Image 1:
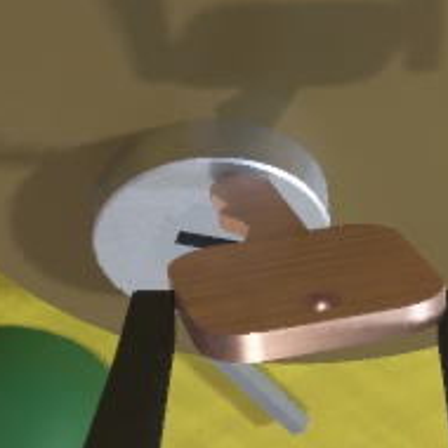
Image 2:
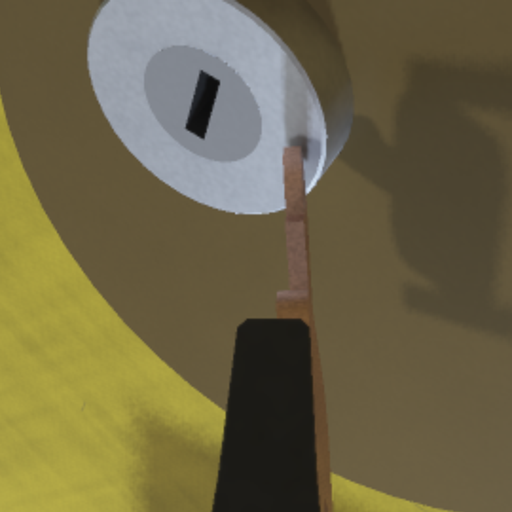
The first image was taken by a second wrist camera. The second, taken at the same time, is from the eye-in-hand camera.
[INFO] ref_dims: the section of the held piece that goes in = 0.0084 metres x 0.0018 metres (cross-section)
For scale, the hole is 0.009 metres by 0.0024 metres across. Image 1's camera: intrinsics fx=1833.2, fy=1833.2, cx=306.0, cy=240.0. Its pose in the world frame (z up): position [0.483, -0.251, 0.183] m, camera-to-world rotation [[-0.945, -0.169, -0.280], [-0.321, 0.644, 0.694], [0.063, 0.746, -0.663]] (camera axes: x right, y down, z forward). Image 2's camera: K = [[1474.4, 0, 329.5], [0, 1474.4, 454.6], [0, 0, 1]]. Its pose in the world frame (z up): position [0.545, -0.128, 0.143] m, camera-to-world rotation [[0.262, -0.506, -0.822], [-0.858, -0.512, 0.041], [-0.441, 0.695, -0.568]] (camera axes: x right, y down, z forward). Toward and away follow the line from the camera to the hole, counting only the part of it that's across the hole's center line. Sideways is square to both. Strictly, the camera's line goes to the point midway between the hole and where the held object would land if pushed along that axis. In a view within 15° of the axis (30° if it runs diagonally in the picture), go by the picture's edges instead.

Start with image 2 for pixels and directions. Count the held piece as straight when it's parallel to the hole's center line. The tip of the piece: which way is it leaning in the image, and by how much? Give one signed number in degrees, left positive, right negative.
30°

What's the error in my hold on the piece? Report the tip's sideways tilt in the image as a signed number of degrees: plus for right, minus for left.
-30°

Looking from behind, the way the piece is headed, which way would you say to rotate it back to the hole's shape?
Clockwise.

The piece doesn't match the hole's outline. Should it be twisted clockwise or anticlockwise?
clockwise
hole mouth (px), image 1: (212, 243)
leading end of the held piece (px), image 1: (228, 184)
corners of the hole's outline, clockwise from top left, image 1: (179, 230), (250, 242), (244, 255), (174, 243)
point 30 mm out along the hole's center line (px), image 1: (220, 444)
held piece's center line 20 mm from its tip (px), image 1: (267, 238)
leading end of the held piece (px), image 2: (293, 154)
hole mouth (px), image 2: (202, 105)
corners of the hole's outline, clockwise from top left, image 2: (200, 69), (220, 80), (204, 139), (185, 128)
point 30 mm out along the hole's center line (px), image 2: (47, 282)
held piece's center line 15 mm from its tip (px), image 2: (299, 270)
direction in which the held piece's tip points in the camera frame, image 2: [-0.05, -0.87, 0.48]
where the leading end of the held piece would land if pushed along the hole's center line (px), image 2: (296, 149)
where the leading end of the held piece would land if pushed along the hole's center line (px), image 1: (228, 179)

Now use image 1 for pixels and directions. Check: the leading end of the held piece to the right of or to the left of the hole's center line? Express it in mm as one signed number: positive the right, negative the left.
2.2
